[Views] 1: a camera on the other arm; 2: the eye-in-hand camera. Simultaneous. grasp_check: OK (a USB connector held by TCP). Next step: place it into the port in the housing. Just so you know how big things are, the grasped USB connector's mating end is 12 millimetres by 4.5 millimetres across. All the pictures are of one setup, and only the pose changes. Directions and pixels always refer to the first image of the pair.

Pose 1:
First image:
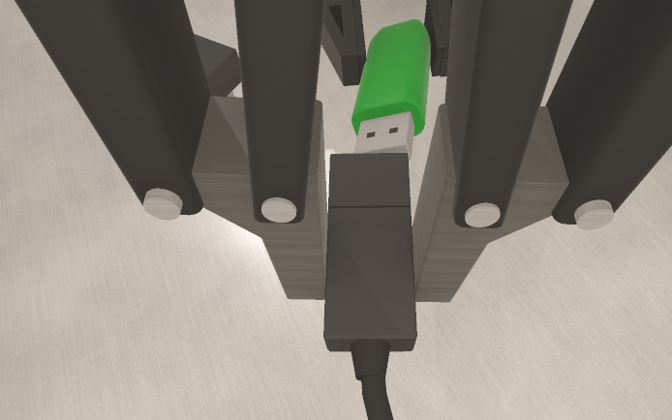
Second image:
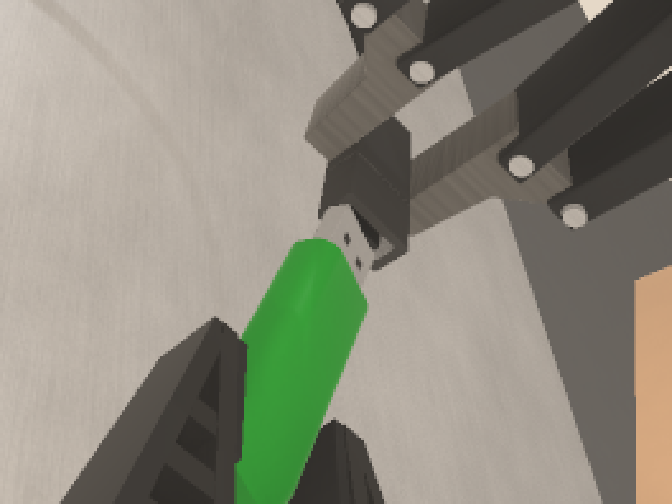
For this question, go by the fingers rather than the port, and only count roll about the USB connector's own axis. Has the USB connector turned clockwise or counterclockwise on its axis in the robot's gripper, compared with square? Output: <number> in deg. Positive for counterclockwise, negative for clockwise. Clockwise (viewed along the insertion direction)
-15

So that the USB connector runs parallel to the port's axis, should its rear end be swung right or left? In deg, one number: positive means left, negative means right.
7

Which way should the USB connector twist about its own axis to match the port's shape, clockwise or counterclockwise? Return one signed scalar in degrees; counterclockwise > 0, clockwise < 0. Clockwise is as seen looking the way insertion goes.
18
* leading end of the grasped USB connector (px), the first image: [382, 157]
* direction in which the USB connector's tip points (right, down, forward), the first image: [-0.13, 0.81, -0.57]

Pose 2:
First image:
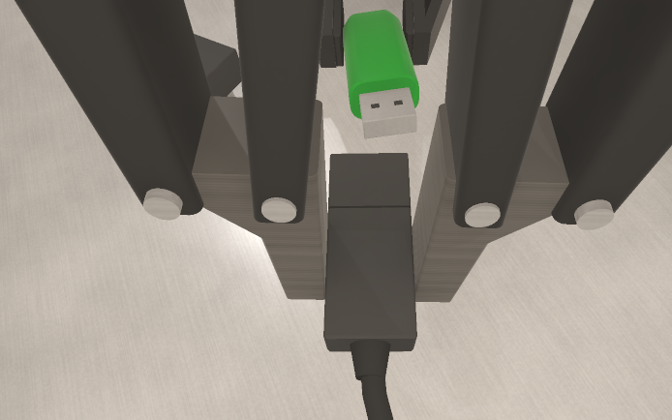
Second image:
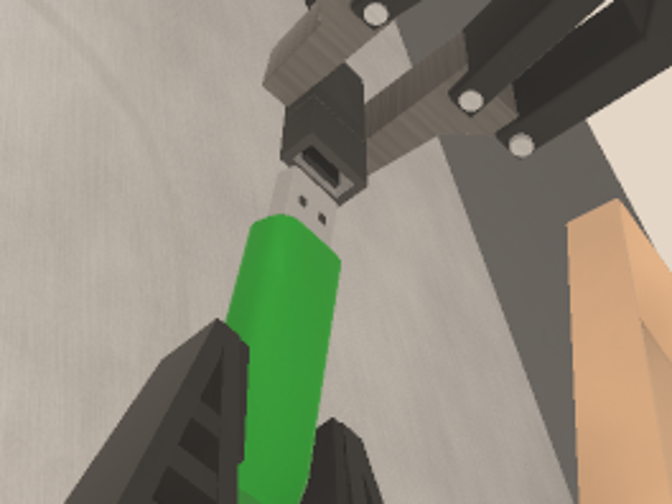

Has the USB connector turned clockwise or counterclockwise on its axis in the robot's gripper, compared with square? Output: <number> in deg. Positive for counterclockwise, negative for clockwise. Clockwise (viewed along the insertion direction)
-4

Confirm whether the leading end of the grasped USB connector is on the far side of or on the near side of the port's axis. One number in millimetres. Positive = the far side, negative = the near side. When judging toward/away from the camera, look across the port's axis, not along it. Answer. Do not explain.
-0.7

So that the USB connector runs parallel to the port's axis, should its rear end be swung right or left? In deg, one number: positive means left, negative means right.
-5

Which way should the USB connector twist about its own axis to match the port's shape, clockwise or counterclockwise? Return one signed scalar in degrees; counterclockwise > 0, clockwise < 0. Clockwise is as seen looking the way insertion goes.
4
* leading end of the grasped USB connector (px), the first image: [390, 127]
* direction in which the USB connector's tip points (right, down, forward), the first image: [0.07, 0.78, -0.62]

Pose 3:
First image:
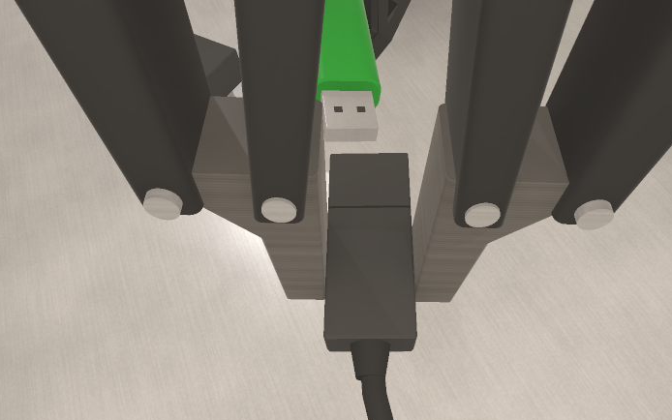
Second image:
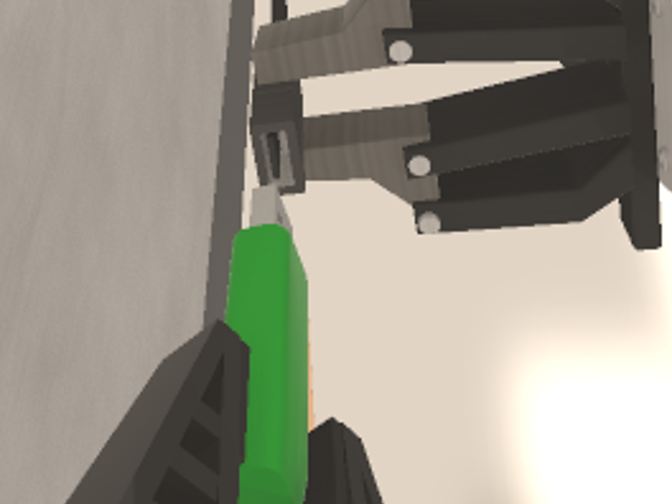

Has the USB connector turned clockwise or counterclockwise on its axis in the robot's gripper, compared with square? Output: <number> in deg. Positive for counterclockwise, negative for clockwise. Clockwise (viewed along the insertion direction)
-27

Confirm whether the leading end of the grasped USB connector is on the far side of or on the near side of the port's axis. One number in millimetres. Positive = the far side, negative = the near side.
1.4

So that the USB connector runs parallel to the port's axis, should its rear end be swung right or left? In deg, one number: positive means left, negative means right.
-7

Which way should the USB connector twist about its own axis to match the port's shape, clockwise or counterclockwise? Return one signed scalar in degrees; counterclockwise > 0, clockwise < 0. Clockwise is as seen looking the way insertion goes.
-8
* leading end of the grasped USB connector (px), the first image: [351, 135]
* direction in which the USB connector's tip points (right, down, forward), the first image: [0.12, 0.89, -0.44]

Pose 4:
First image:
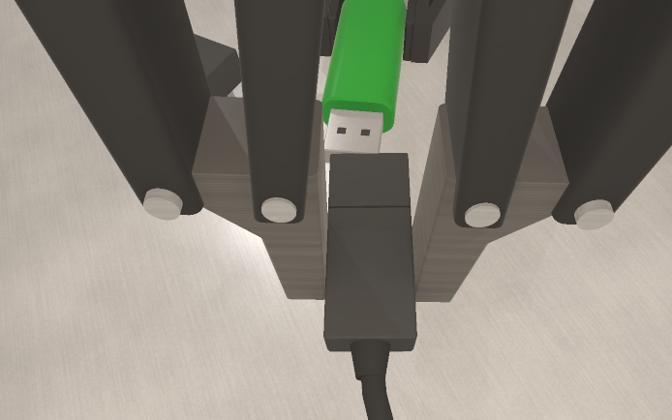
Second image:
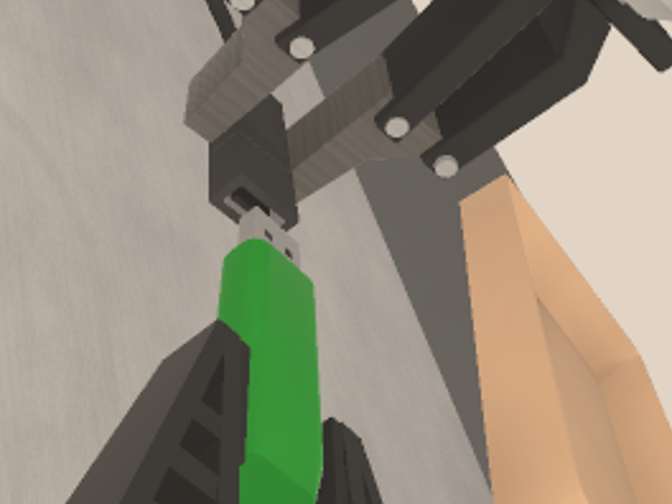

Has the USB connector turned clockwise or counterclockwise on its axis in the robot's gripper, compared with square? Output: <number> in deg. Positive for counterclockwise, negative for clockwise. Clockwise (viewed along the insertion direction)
0

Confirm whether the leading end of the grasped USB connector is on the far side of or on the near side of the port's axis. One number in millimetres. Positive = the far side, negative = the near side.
0.2

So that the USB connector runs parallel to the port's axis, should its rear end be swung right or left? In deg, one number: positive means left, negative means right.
7

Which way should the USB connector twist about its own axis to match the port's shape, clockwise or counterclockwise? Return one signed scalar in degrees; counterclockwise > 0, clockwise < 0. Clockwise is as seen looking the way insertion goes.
0
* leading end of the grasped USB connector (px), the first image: [350, 159]
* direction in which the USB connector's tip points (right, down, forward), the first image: [-0.12, 0.91, -0.40]

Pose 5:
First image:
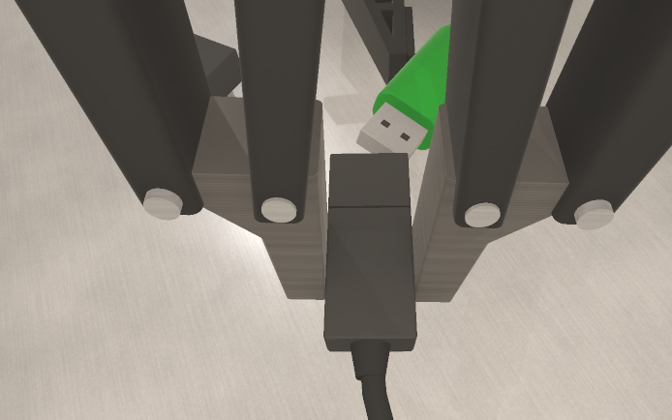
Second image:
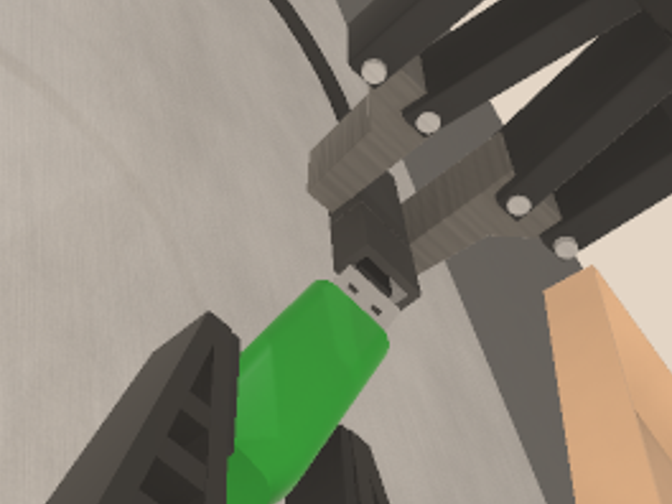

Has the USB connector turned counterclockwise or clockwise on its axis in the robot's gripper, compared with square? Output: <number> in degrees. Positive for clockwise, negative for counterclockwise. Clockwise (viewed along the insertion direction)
-20

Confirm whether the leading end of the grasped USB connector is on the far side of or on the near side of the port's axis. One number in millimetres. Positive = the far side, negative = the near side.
0.8

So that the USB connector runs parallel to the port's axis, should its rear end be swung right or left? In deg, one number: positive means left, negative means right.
28

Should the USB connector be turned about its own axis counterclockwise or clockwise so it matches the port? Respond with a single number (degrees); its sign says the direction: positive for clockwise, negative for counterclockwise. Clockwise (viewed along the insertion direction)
17
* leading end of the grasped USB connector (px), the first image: [380, 151]
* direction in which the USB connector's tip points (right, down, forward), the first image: [-0.48, 0.72, -0.51]
